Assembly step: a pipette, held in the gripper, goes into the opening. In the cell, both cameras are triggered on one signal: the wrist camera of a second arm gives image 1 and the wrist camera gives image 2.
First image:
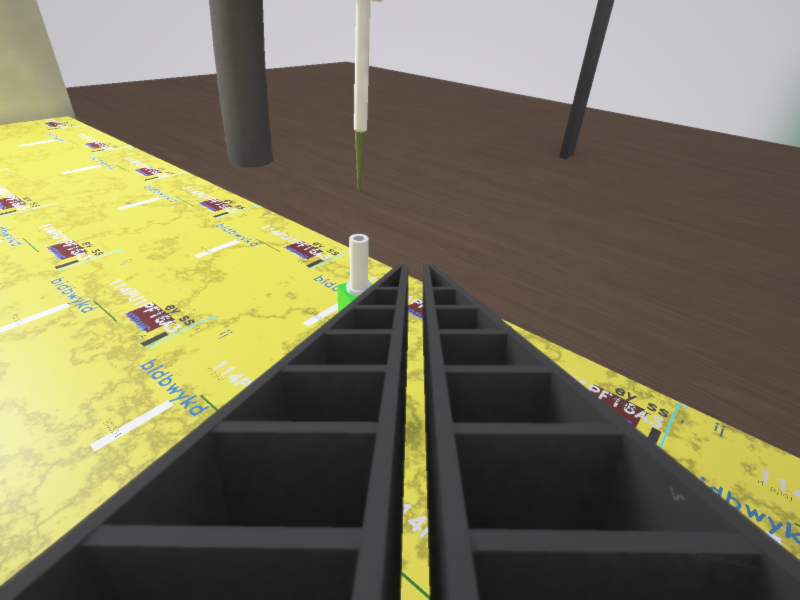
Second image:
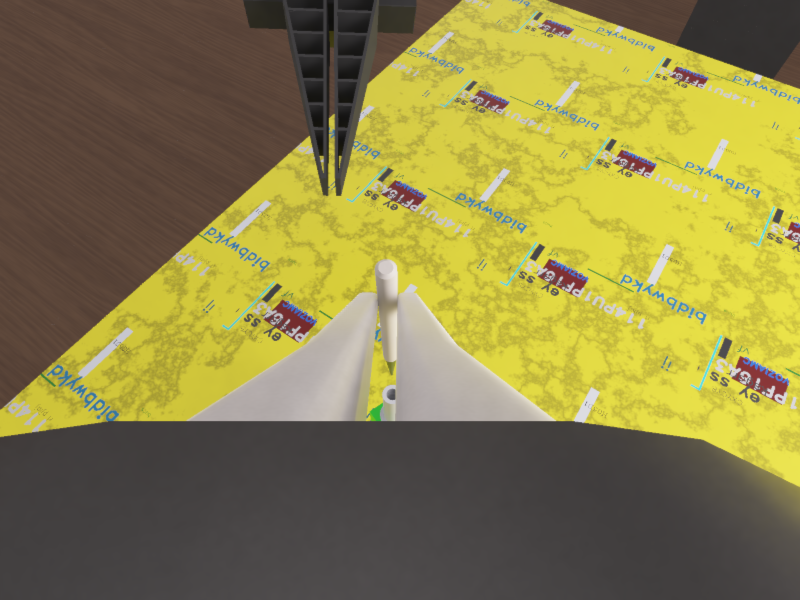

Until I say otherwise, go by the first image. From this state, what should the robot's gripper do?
Swing the pipette's tail end 8° toward the camera, pivoting on its bottom. Then slide it straight in.
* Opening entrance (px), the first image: (358, 238)
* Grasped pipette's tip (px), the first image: (359, 192)
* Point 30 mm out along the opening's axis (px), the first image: (358, 182)
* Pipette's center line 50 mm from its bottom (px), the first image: (361, 79)
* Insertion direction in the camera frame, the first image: [-0.06, 0.82, 0.57]
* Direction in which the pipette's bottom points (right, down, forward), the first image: [-0.07, 0.89, 0.45]
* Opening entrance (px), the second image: (392, 394)
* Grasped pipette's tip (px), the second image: (391, 374)
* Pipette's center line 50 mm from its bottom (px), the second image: (389, 337)
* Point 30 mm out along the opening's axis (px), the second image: (391, 369)
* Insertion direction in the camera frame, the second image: [0.00, 0.52, 0.86]
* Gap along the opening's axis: 25.0 mm
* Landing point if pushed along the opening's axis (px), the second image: (392, 394)
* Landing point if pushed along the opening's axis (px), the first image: (359, 238)
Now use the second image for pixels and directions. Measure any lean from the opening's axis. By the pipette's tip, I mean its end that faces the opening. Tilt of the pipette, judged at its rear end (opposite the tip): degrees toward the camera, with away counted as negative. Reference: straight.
8°
